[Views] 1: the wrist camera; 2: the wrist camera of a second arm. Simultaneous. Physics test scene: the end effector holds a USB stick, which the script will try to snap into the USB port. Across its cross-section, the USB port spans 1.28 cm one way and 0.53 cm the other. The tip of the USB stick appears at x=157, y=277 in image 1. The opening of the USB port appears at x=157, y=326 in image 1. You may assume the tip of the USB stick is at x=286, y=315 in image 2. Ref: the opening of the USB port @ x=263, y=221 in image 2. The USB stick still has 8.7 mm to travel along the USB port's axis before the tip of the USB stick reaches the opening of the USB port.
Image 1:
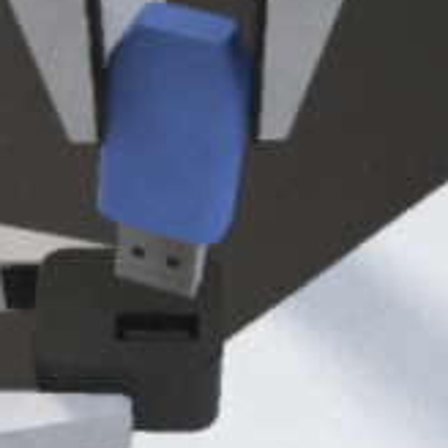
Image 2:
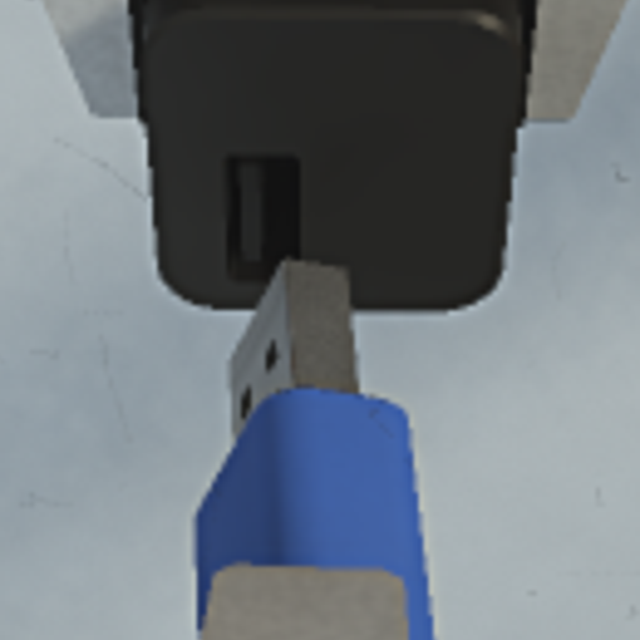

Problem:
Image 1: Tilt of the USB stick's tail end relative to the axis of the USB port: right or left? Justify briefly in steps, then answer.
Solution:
Leading end at x=157, y=277
30 mm back along its center line: x=176, y=104
If it were straight, that would be at x=158, y=115
The difference has a component of 17.9 px right
At about 7.84 px/mm, that's 17.9 / 7.84 = 2.3 mm
Its tail end leans asin(2.3 / 30) = 4° that way, so its leading end points left
=> Right
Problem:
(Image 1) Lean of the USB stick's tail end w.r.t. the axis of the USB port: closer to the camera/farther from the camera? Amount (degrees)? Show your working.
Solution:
Leading end at x=157, y=277
30 mm back along its center line: x=176, y=104
If it were straight, that would be at x=158, y=115
The difference has a component of 12.0 px farther from the camera
At about 4.89 px/mm, that's 12.0 / 4.89 = 2.5 mm
Its tail end leans asin(2.5 / 30) = 5° that way, so its leading end points closer to the camera
=> 5° farther
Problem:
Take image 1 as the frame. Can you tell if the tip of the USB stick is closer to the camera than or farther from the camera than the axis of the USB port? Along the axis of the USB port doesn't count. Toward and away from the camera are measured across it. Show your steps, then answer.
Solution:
Image 1: leading end at x=157, y=277, USB port at x=157, y=326
Image 2: leading end at x=286, y=315, USB port at x=263, y=221
Let g be the gap along the axis, d the offset away from image 1's camera, and s the offset to the right in image 1
s ≈ 0.0 mm
In image 1 it looks 7.1 mm out along the axis: 0.65 g + 0.76 d = 7.1
In image 2 it looks 1.8 mm across the axis (right is positive): 1.0 d + 0.05 s = 1.8
Solving: g = 8.8 mm, d = 1.8 mm
=> Farther
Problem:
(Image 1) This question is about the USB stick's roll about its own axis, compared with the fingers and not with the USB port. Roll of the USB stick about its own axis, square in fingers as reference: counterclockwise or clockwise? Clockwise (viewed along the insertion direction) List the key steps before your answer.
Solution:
Across its leading end, its midline runs from x=119, y=266 to x=196, y=289
Square in the fingers, that would run from x=116, y=275 to x=198, y=280
So it's rolled about 19° clockwise
=> Clockwise
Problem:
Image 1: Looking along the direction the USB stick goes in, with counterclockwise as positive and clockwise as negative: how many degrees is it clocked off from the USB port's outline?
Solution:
-19°
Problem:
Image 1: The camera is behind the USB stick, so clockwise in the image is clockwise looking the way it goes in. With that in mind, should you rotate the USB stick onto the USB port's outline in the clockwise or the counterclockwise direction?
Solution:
Rotate it in the counterclockwise direction.
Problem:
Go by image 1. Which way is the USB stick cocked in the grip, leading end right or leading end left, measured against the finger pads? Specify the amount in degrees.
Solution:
6° left
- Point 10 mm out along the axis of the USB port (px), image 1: x=157, y=280
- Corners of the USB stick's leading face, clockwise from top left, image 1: x=124, y=257, x=201, y=279, x=192, y=299, x=113, y=275
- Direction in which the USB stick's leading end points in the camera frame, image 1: [-0.06, 0.76, 0.65]
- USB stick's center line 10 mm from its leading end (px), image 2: x=295, y=439
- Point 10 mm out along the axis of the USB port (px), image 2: x=258, y=328
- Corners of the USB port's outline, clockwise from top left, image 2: x=222, y=155, x=300, y=155, x=301, y=283, x=228, y=282
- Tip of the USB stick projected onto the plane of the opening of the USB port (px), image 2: x=288, y=222
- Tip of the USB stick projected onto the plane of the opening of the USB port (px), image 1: x=157, y=317
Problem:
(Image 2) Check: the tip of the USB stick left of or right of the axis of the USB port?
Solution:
Right
